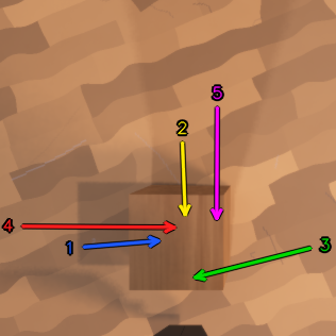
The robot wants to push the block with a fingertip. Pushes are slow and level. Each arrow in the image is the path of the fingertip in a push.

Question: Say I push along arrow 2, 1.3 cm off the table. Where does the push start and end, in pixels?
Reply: From (182, 142) to (185, 214)

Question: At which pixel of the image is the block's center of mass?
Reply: (184, 233)

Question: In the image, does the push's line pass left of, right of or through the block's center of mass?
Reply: Through it

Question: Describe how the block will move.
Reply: It slides along with almost no turn.
